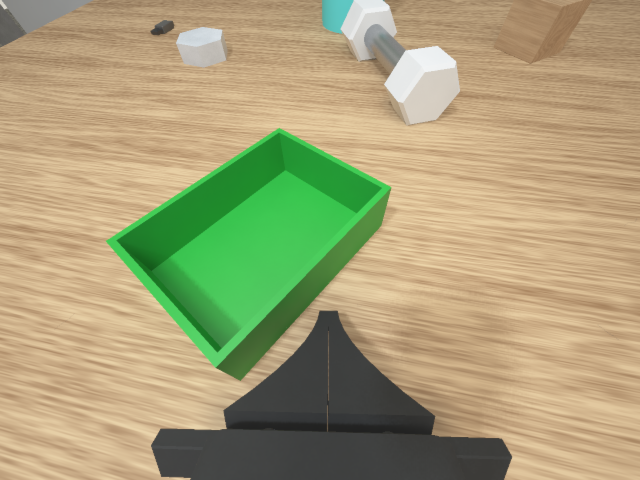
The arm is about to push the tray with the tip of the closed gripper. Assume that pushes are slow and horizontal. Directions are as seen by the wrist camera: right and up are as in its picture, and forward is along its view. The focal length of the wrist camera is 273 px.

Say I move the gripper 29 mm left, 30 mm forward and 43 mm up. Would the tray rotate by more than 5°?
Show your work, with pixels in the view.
The push goes from [328, 322] to [282, 242].
In the view, it goes mostly up.
The center of mass is at [264, 237]. Projected to the push's height, it's at [266, 242].
The push's line passes right of the center of mass.
Pushing up, right of the center of mass, turns it counterclockwise.
Answer: Yes.
